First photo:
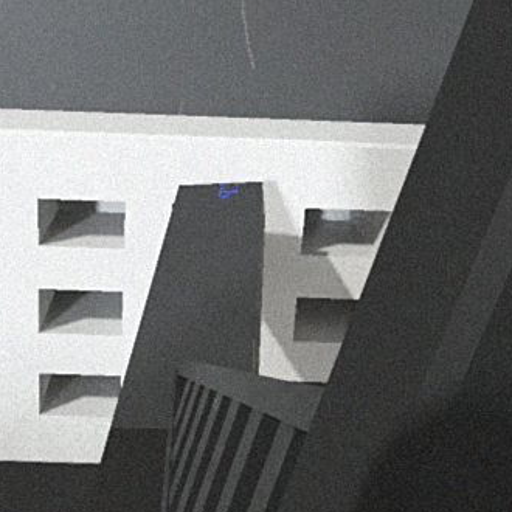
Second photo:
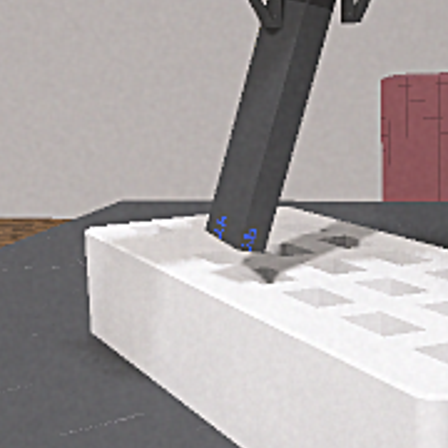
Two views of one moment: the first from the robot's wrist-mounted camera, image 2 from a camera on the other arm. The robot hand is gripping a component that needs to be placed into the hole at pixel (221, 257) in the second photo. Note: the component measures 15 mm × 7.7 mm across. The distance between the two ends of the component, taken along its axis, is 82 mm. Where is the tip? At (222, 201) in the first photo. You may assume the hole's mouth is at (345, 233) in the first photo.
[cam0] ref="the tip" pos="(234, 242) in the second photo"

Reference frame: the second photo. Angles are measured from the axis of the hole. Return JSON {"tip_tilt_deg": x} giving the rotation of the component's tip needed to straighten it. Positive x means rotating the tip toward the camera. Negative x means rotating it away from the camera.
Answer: {"tip_tilt_deg": 2}

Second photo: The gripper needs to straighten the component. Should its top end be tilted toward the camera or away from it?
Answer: away

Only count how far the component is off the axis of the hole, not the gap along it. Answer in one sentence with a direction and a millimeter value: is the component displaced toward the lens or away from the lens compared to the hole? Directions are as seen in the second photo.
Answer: It is displaced 26.6 mm toward the lens.

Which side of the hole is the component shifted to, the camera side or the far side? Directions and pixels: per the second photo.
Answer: The camera side, 26.6 mm.

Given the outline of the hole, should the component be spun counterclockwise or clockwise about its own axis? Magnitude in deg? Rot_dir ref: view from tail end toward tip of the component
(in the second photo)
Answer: clockwise, 8°

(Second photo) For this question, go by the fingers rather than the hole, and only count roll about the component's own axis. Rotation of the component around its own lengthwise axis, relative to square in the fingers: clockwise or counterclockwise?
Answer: counterclockwise

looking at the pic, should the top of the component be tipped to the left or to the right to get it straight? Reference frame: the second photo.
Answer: left

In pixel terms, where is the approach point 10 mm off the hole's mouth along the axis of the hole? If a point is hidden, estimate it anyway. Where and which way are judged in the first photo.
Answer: (360, 248)

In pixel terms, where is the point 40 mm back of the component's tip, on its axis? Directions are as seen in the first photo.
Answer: (199, 348)

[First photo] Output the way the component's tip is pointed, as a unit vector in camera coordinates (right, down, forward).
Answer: [0.15, -0.47, 0.87]

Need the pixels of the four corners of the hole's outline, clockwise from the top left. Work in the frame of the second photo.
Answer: (191, 254), (225, 250), (252, 261), (217, 265)

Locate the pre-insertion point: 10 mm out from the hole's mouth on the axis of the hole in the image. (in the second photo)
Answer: (219, 220)

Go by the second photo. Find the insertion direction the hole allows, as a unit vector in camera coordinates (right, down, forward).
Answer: [0.05, 0.98, 0.19]

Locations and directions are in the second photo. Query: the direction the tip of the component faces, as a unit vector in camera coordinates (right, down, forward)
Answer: [-0.24, 0.94, 0.23]

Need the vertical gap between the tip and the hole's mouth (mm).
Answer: 9.1 mm

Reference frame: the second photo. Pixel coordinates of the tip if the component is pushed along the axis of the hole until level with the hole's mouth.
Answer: (235, 279)

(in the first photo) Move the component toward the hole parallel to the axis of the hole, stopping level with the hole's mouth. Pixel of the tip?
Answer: (218, 190)

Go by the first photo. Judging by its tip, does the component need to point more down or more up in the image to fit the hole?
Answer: down

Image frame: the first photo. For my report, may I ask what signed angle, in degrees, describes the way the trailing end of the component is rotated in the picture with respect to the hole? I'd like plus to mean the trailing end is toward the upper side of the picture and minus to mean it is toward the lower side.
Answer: -15°
